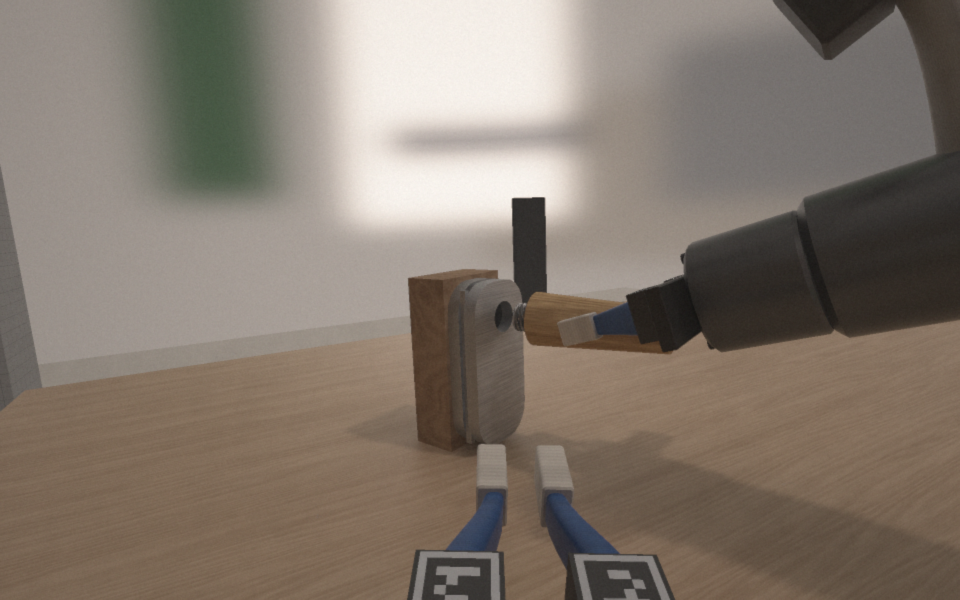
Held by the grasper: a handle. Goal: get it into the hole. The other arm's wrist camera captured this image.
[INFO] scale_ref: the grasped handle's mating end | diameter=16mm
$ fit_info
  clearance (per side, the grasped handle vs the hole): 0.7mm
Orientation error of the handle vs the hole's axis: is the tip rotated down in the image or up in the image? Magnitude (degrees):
0.6° down
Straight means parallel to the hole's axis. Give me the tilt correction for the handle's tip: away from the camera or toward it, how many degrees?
Away from the camera, 5.1°
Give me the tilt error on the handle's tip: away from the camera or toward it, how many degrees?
Toward the camera, 5.1°
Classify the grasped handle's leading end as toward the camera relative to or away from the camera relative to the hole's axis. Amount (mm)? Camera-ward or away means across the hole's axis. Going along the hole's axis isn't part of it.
5 mm away
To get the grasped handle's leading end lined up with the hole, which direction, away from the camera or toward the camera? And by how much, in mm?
5 mm toward
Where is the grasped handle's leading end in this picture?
(518, 317)
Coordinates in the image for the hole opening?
(503, 316)
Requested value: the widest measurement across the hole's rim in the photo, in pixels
31
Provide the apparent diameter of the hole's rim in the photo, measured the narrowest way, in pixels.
18
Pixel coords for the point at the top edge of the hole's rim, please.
(505, 300)
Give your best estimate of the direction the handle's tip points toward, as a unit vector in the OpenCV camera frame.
[-0.84, -0.07, 0.54]
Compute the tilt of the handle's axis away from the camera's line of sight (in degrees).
62.0
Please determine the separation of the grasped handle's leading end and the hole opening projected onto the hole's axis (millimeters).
6
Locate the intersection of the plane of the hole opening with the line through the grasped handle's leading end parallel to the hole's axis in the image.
(509, 315)
